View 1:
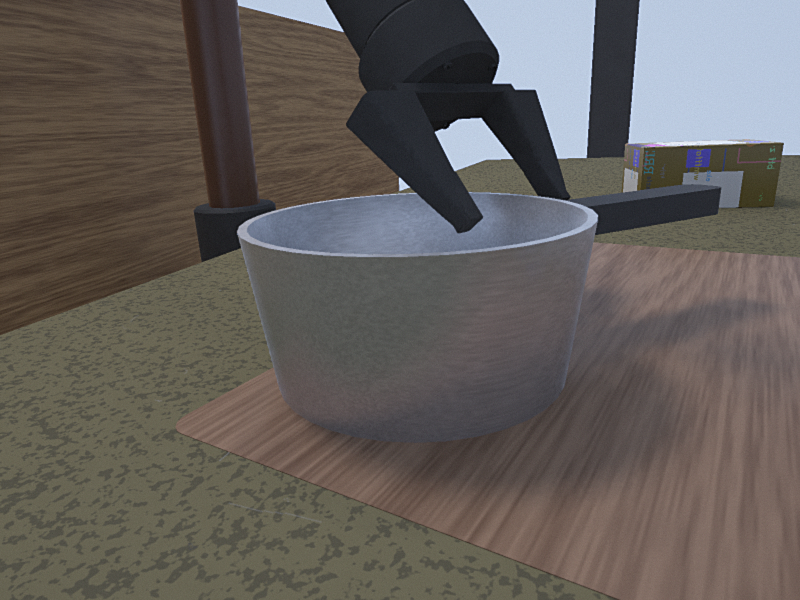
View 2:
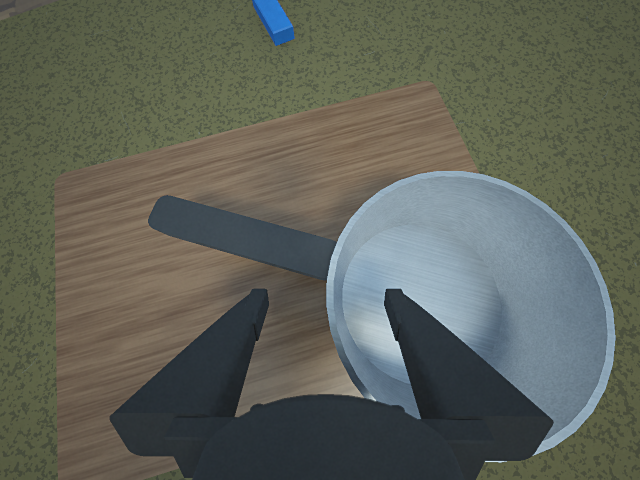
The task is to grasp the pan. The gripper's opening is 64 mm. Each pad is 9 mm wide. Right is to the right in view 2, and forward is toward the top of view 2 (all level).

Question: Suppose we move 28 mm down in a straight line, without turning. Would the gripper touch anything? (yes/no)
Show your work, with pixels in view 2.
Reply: Path of the gripper's tip: (326, 297) to (326, 298)
Height above the table: 58 mm to 30 mm
Nothing is in the way.
Answer: no
